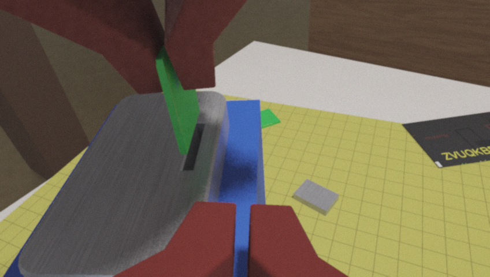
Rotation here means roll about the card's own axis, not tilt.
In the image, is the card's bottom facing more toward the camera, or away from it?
away
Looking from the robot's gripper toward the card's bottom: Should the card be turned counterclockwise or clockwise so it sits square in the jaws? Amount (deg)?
counterclockwise, 6 degrees
